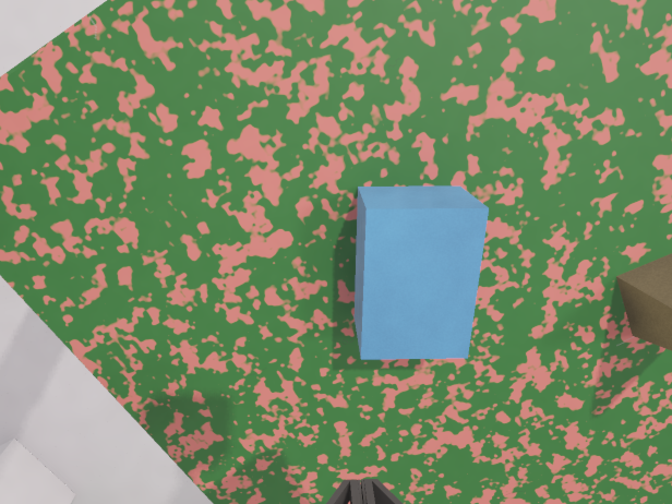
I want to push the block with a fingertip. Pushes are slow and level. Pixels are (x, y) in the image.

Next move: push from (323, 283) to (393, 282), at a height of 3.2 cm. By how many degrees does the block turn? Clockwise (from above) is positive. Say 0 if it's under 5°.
0
